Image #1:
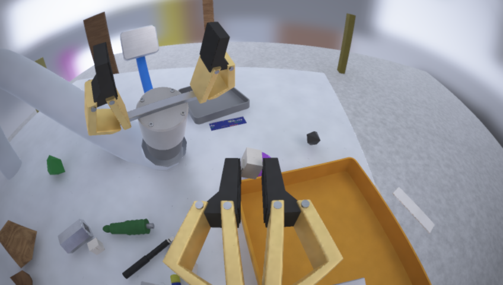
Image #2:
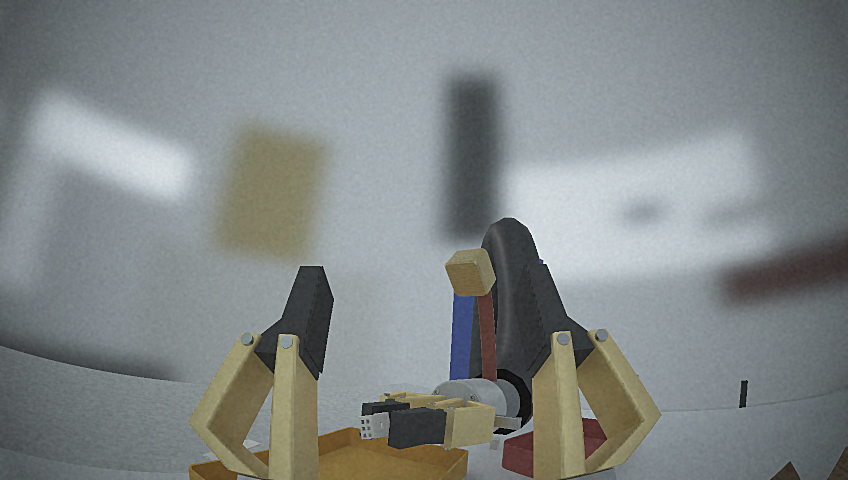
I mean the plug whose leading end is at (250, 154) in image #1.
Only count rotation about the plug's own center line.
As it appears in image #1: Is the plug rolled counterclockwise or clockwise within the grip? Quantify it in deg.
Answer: 19 deg clockwise
